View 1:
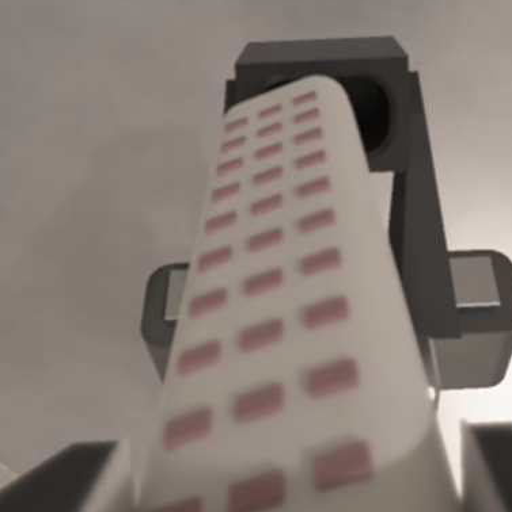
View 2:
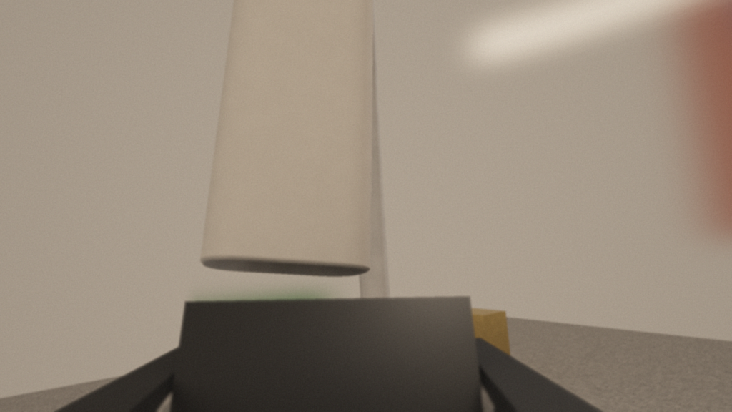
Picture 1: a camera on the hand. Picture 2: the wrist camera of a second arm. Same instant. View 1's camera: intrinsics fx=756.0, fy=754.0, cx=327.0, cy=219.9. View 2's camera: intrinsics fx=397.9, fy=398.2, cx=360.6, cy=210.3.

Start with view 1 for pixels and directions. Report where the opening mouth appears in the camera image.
x=324, y=119
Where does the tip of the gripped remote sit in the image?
x=287, y=125
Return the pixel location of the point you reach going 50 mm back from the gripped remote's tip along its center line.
x=289, y=214
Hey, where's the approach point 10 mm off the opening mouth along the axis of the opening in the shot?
x=324, y=128
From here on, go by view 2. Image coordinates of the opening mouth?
x=333, y=311
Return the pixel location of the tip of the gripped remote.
x=287, y=269
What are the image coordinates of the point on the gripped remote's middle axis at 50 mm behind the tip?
x=302, y=50
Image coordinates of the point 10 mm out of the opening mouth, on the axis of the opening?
x=334, y=258
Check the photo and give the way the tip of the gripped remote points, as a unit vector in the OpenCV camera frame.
[-0.02, 0.96, -0.28]
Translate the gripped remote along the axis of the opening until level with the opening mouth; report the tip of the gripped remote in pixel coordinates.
x=285, y=313
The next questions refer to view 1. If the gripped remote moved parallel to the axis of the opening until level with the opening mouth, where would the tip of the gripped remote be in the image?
x=288, y=117
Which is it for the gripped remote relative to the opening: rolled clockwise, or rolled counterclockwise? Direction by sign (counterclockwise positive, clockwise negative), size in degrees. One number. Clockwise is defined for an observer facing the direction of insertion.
19
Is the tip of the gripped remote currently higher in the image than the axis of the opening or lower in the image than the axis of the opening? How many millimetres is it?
Higher, 0.5 mm
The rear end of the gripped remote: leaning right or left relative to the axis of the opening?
Right
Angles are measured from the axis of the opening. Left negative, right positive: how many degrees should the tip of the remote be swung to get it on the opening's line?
2°
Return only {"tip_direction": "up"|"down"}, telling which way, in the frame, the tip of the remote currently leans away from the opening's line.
{"tip_direction": "up"}
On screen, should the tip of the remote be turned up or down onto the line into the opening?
down
